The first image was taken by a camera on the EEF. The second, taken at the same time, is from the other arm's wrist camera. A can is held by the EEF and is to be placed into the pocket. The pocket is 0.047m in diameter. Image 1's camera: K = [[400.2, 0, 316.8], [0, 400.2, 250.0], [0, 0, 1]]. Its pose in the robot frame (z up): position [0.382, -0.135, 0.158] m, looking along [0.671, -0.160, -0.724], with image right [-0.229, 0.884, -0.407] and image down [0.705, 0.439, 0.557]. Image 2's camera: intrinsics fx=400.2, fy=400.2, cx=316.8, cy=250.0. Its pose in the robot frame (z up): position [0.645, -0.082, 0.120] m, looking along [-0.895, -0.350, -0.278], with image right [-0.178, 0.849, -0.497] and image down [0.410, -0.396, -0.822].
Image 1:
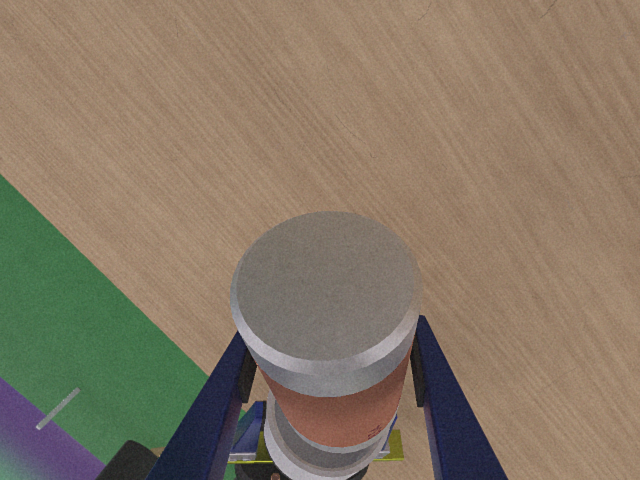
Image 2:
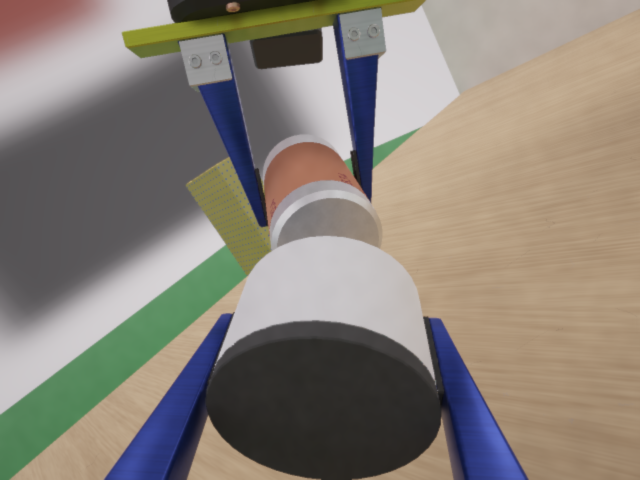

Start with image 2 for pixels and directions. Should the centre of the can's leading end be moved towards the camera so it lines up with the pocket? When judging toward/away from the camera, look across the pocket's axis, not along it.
no
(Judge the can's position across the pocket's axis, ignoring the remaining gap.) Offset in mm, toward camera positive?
3.0 mm
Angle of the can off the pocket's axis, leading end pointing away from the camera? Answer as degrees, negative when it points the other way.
-3
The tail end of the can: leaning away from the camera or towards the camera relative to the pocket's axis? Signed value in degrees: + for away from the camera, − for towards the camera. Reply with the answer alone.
3
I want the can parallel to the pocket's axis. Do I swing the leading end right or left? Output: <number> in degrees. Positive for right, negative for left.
-14
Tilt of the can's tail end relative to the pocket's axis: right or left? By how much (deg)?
left, 14 deg
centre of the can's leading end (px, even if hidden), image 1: (340, 390)
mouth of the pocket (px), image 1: (329, 405)
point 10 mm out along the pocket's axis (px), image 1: (334, 399)
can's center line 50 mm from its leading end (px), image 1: (330, 326)
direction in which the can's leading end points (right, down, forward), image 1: [0.09, 0.61, 0.79]
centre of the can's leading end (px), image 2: (328, 245)
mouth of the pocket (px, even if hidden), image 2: (329, 310)
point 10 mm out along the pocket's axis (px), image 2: (331, 289)
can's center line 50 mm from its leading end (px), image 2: (309, 191)
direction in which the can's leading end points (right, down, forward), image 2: [0.16, 0.52, -0.84]
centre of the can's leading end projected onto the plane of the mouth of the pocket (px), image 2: (322, 302)
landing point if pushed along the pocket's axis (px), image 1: (325, 413)
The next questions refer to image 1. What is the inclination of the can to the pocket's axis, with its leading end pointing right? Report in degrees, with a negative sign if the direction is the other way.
14
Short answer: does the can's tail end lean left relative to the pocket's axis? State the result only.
yes
